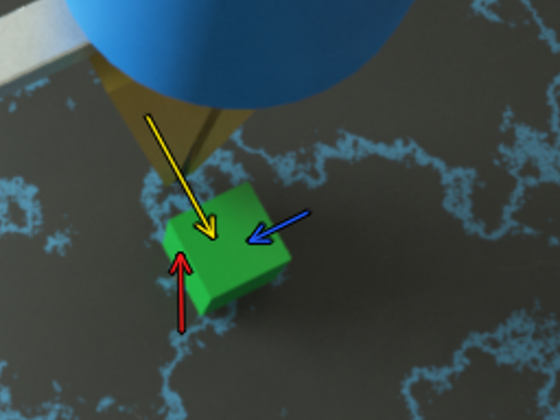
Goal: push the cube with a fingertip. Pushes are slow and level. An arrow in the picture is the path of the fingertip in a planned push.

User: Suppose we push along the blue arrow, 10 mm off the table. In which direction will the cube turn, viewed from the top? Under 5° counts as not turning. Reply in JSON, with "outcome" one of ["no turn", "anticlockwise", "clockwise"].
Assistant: {"outcome": "no turn"}
